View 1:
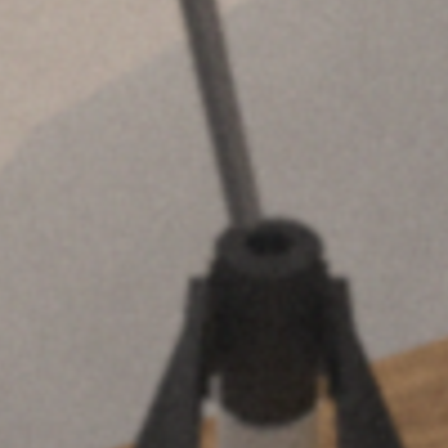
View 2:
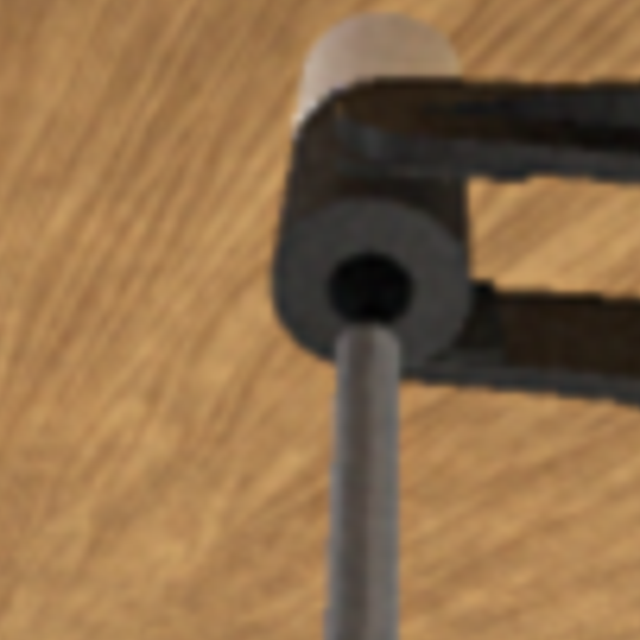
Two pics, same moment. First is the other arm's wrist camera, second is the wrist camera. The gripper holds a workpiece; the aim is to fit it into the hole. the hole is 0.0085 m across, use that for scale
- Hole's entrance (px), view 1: [268, 243]
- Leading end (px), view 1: [246, 219]
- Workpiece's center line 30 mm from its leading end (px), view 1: [211, 63]
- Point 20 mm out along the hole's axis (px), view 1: [268, 139]
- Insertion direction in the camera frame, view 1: [0.00, 0.95, 0.31]
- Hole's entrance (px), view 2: [370, 290]
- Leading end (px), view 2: [368, 349]
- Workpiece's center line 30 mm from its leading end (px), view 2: [362, 587]
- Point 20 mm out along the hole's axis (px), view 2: [364, 399]
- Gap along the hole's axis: 4.7 mm
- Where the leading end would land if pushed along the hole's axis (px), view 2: [369, 325]
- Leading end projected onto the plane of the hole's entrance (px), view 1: [246, 243]
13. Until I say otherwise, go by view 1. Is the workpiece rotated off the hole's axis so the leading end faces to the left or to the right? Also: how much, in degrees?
Right, 11°
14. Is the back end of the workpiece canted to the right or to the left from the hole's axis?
Left
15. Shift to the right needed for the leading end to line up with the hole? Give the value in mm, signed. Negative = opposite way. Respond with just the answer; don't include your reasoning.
+3.9
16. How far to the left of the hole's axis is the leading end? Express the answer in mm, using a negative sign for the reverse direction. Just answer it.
+3.9
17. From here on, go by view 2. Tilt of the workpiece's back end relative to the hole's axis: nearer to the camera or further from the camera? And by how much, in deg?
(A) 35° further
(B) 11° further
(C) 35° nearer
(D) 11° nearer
B
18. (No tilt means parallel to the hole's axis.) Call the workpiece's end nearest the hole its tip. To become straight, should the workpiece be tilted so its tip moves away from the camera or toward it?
It should be tilted so its tip moves away from the camera.
